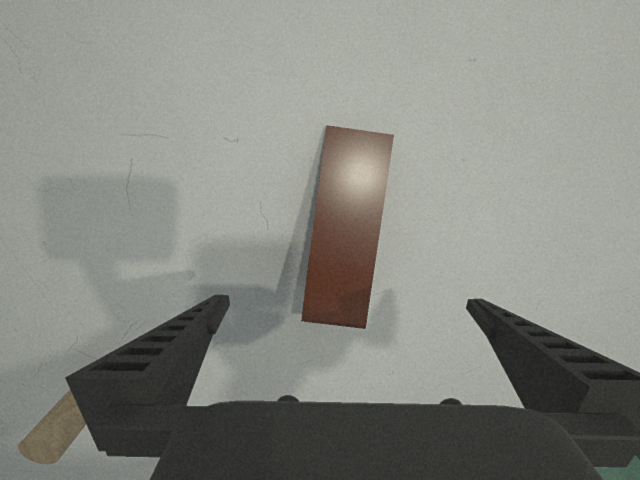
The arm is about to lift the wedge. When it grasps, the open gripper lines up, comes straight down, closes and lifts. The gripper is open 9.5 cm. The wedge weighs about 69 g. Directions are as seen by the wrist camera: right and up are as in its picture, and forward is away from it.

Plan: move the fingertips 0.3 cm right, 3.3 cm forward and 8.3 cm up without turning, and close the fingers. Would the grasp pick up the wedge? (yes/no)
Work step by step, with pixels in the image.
Open fingertips: (255, 126) and (439, 128)
Their height above the table: 0.7 cm
Way in: clear.
Between the pads: nothing. They close 0.3 cm short of it.
Answer: no

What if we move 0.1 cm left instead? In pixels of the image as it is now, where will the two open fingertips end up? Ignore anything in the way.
(227, 299) and (463, 303)

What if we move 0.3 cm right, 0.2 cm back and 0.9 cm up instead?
(237, 276) and (477, 280)
